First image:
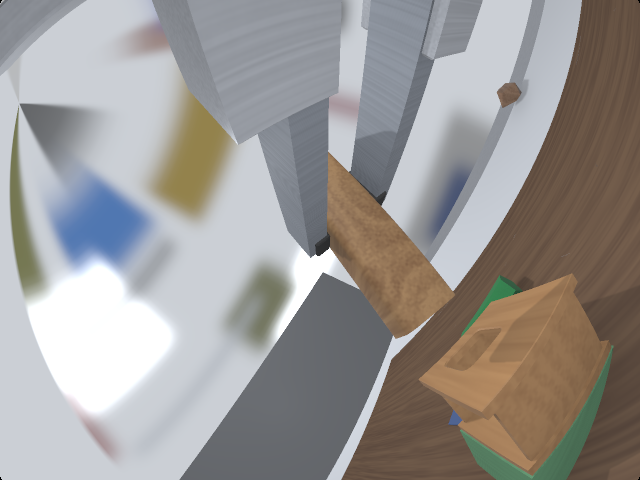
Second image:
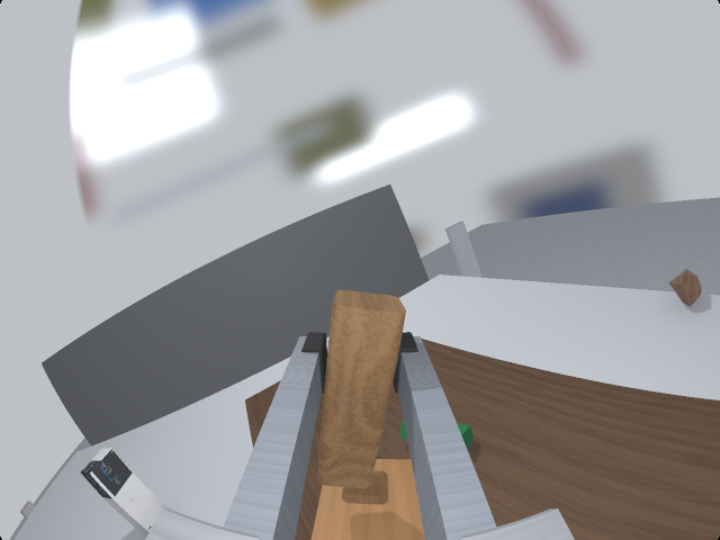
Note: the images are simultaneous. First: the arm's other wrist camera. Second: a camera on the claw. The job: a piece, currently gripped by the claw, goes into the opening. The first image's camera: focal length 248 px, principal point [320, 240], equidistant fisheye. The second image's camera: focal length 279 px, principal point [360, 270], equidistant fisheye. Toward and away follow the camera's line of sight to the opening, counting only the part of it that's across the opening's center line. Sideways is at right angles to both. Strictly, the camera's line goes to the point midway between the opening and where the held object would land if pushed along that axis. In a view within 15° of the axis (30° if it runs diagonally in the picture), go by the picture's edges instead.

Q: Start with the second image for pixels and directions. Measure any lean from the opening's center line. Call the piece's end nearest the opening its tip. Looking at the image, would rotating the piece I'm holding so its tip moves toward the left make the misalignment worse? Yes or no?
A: Yes

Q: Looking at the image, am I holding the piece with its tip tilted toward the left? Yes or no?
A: Yes

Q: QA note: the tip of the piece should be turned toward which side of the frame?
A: Right

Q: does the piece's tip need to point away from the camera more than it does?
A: yes

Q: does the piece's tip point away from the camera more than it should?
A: no

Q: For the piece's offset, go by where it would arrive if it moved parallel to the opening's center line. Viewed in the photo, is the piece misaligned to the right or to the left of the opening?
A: Left

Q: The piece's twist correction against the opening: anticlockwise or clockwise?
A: The twist correction is clockwise.

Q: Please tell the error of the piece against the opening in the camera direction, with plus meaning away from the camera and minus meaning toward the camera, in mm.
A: -8.9 mm

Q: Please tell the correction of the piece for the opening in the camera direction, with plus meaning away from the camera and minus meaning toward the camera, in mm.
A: +8.9 mm

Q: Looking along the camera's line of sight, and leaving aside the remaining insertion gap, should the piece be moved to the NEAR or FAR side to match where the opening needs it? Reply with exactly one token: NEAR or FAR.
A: FAR
